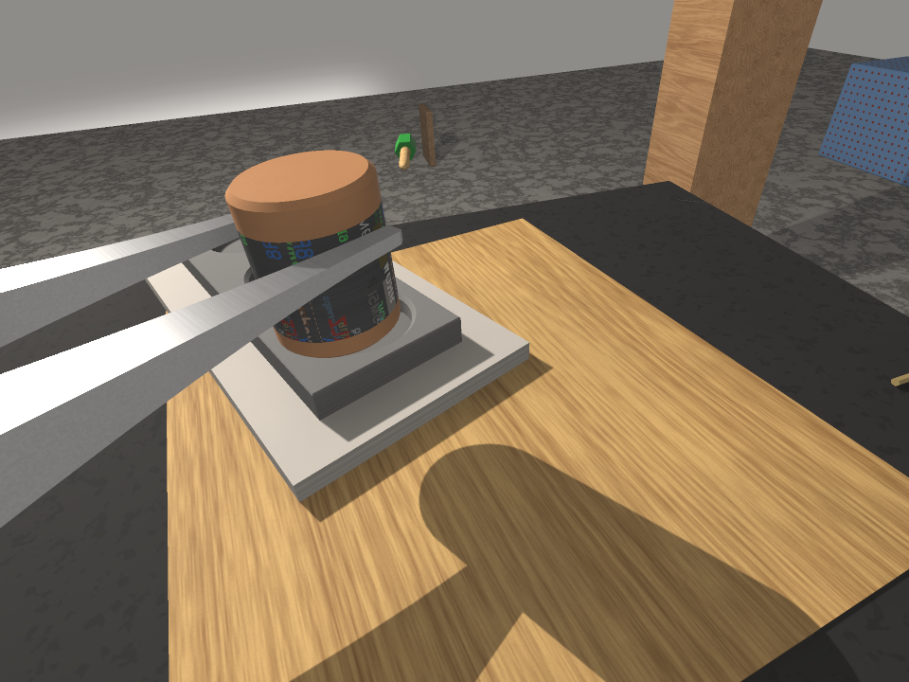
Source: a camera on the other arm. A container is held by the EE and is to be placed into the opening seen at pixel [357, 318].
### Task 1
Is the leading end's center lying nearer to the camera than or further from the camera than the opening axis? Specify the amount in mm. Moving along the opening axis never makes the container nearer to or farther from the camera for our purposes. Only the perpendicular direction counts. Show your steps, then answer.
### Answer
Leading end at (339, 321), opening at (357, 318)
Gap along the axis ≈ 24.0 mm
Pushed straight in, it lands at (351, 370)
Its miss has a component of 50.3 px nearer to the camera
Scale that way ≈ 1.38 px/mm
Offset = 50.3 / 1.38 = 36.4 mm
Answer: Nearer, 36.4 mm

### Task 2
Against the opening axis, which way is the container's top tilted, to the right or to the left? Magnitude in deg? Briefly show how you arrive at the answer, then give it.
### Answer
Leading end at (339, 321)
50 mm back along its center line: (304, 191)
If it were straight, that would be at (309, 189)
The difference has a component of 5.0 px to the left
At about 3.31 px/mm, that's 5.0 / 3.31 = 1.5 mm
Its top leans asin(1.5 / 50) = 2° that way, so its leading end points to the right
Answer: Left, 2°

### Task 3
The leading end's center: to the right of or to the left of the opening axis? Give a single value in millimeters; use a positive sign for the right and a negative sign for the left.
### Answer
-7.2
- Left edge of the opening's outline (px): (302, 329)
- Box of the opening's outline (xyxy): [302, 289, 411, 351]
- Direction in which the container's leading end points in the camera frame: [0.09, 0.78, 0.62]
